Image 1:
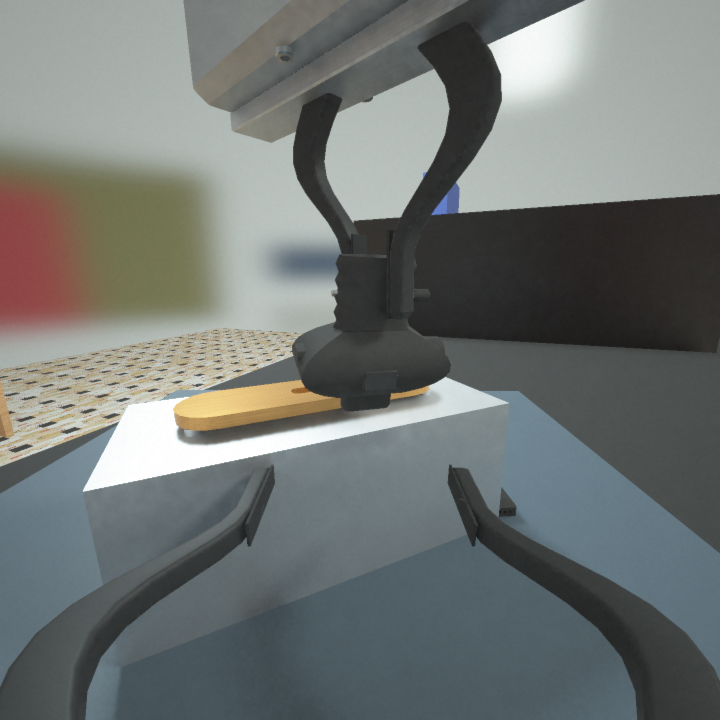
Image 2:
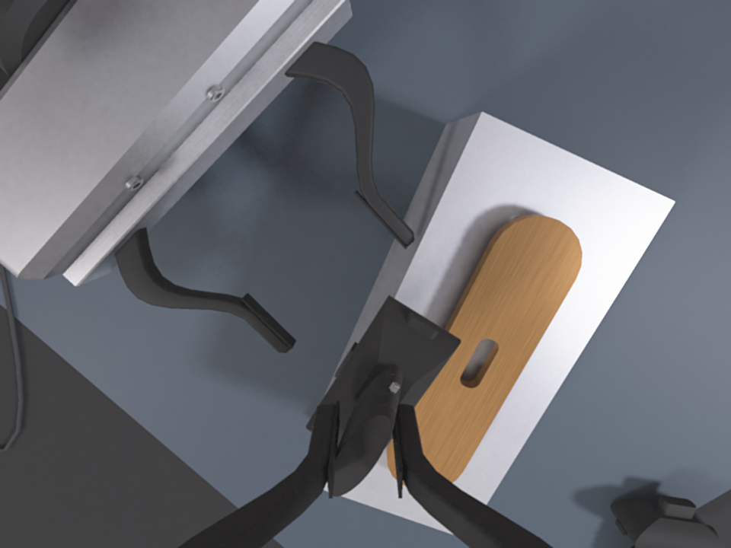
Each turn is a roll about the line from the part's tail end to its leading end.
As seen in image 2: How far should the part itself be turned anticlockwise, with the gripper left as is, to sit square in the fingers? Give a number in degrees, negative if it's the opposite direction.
30
